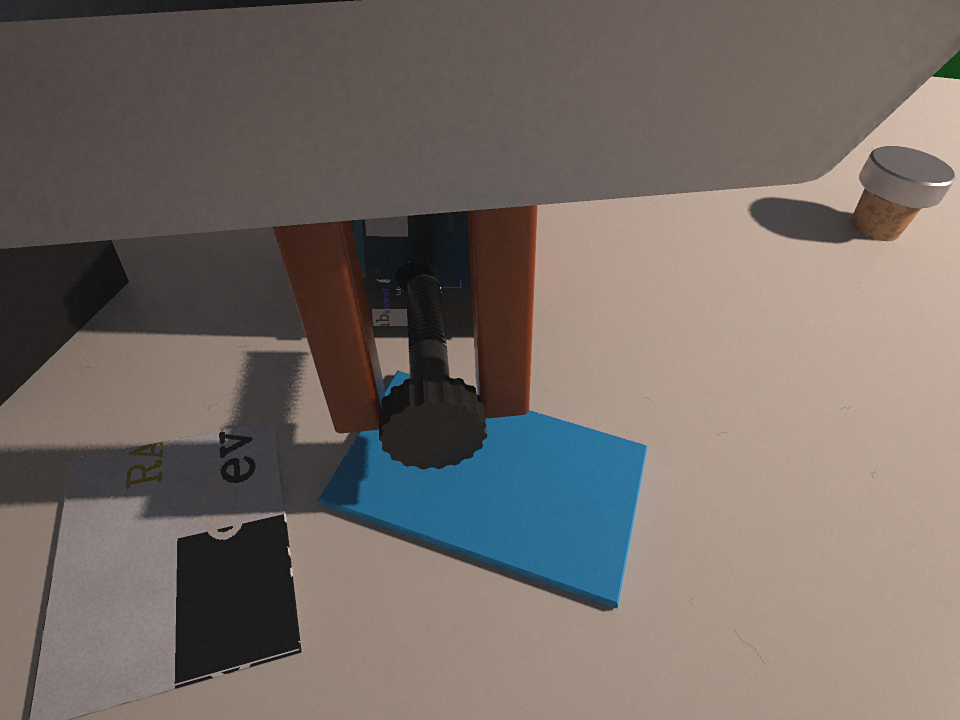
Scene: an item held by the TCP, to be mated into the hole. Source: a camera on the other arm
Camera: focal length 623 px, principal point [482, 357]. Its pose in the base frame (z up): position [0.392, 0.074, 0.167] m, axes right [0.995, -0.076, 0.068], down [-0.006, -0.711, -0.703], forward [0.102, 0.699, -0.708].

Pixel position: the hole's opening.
[414, 278]

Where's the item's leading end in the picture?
[423, 287]

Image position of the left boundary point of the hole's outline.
[394, 278]

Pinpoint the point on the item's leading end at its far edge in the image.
[423, 300]

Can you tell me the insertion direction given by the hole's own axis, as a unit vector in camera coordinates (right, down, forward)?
[-0.08, -0.71, 0.70]

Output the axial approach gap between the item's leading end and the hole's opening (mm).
8.9 mm

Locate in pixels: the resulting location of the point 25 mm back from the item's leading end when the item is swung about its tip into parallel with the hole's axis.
[424, 338]

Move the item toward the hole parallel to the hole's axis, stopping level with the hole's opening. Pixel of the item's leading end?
[423, 271]

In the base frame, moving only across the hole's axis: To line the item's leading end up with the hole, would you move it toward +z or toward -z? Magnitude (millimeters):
-z, 3.0 mm

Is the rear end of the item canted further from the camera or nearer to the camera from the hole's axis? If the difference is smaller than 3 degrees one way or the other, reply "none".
none

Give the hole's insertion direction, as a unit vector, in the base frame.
[0.00, 1.00, 0.00]

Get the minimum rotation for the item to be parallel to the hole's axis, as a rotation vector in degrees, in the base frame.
[1, 0, -2]

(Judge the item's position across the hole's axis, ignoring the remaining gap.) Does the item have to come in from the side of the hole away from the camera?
No

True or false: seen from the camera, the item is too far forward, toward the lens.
True

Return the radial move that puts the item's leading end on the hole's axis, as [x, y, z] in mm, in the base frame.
[-3.2, 0.0, -3.0]

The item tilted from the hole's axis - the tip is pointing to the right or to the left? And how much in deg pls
Left, 2 degrees

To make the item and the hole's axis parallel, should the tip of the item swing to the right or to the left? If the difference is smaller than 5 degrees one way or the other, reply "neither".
neither
